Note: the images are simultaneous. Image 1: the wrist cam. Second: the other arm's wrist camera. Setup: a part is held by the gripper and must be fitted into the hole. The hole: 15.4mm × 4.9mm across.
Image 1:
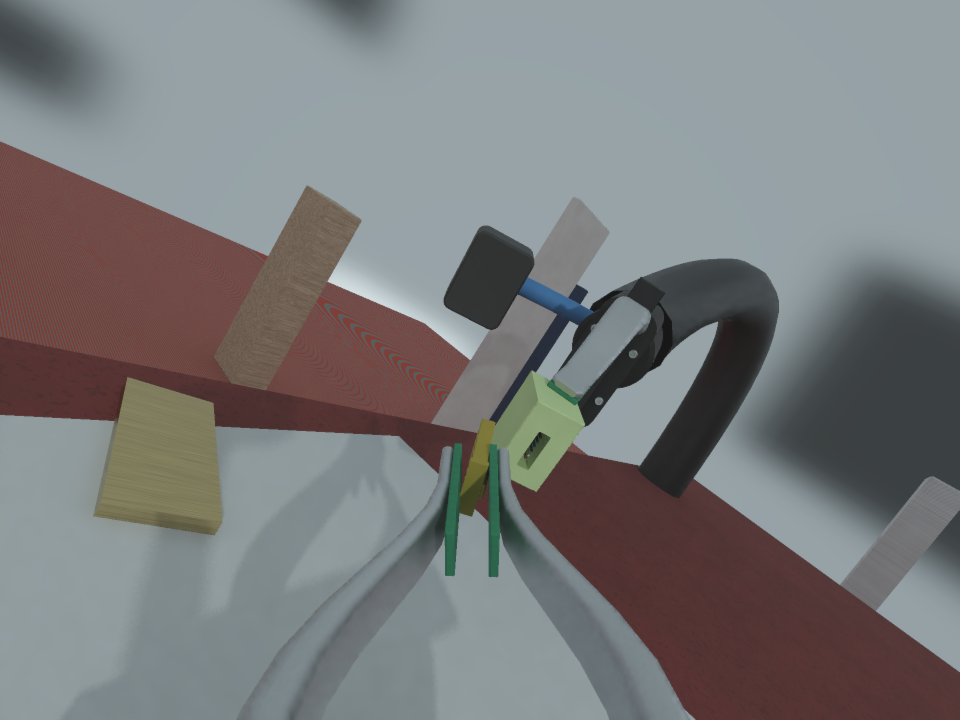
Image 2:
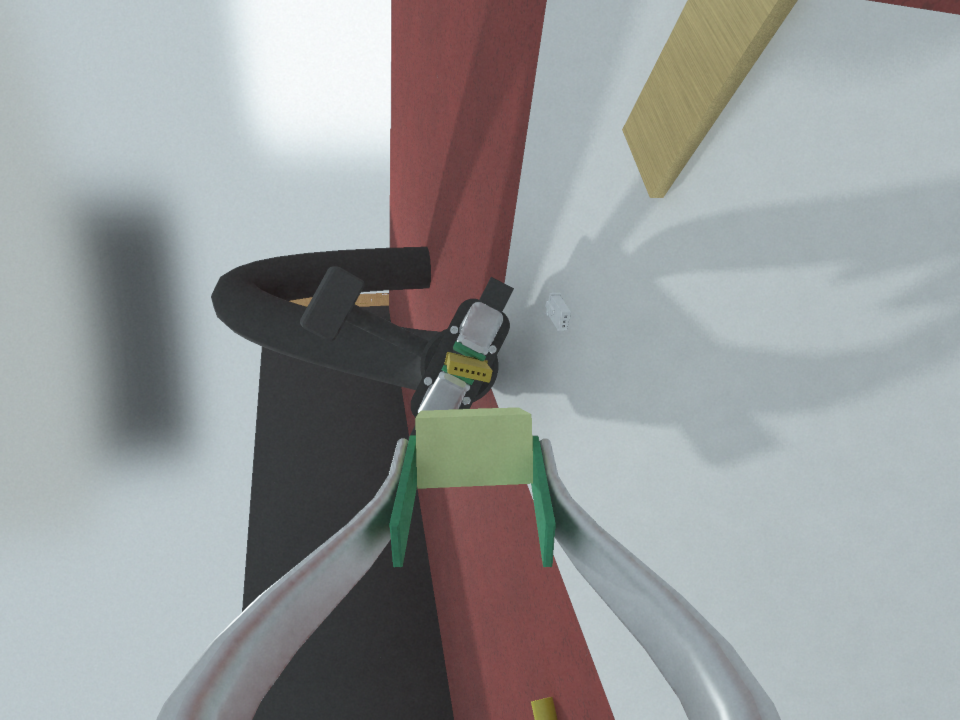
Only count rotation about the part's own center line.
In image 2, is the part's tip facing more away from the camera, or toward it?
toward

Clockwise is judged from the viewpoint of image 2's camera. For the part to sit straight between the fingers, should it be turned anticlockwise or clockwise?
clockwise

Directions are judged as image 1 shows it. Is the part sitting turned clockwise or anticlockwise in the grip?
clockwise

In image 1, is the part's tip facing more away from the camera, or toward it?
away

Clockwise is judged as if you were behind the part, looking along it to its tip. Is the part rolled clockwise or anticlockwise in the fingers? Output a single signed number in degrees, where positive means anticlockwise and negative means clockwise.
-15
